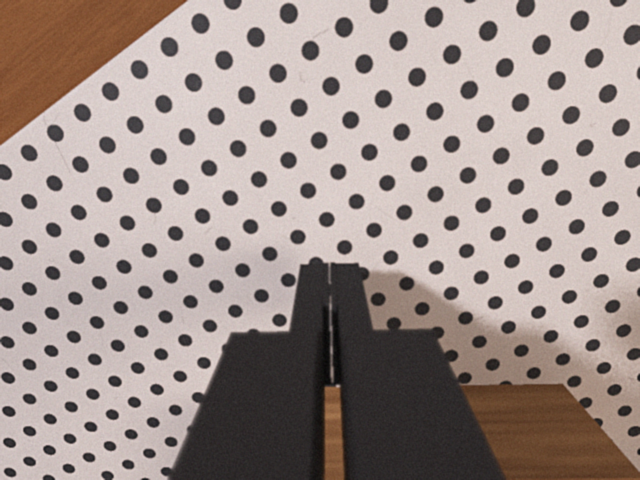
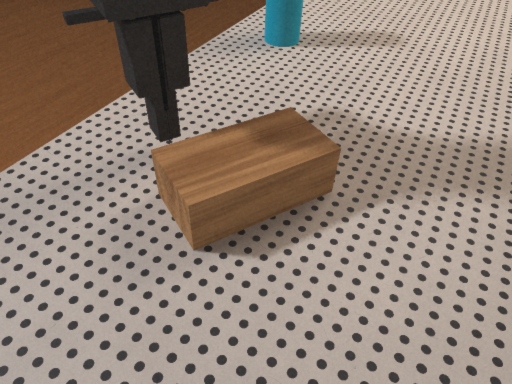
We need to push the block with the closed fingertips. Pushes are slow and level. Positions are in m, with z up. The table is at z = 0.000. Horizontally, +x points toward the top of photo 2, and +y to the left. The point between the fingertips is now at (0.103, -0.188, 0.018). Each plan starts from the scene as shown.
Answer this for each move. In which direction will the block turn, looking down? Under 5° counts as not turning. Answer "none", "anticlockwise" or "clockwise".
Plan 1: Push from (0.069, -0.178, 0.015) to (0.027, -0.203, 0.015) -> anticlockwise
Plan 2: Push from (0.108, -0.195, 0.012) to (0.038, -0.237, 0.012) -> anticlockwise
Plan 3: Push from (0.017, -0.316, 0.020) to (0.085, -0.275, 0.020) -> anticlockwise
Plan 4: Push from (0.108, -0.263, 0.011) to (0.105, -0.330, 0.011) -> clockwise
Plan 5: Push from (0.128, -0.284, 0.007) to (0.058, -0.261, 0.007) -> clockwise
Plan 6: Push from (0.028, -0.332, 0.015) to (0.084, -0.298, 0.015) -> anticlockwise
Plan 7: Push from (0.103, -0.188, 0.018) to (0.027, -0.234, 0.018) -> anticlockwise
